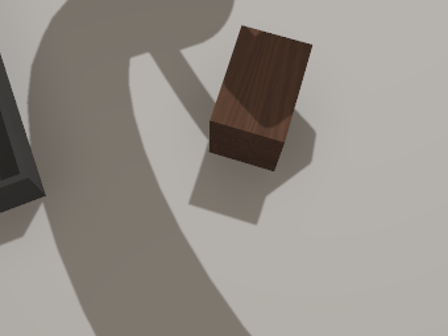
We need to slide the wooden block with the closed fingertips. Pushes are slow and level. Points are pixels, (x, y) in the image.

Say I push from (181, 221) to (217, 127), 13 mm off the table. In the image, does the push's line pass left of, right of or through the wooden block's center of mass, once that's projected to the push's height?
Left of it

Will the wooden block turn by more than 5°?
Yes
